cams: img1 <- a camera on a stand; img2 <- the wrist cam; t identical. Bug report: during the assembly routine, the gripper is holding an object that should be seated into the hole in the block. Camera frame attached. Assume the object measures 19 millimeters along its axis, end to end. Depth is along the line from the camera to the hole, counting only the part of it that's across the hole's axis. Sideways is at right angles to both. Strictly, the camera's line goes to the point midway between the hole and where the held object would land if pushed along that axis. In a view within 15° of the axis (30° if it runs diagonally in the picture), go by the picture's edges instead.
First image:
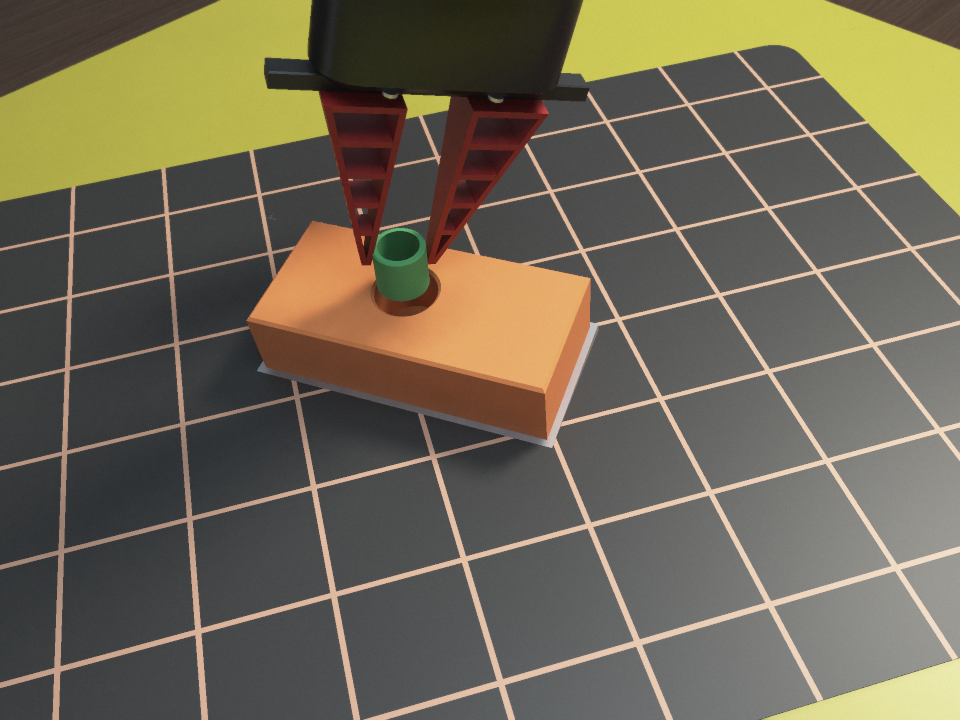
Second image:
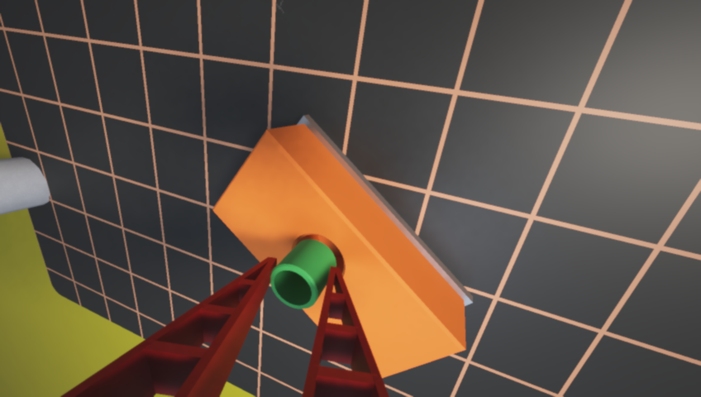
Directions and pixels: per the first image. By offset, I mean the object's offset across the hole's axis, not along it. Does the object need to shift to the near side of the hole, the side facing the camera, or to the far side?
near
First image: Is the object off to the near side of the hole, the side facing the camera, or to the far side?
far
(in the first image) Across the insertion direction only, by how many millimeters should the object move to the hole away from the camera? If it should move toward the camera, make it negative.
-2 mm
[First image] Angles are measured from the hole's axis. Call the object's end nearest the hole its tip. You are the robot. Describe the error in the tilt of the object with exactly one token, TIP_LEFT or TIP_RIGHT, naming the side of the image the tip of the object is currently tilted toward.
TIP_LEFT
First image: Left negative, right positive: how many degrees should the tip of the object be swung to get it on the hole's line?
3.1°
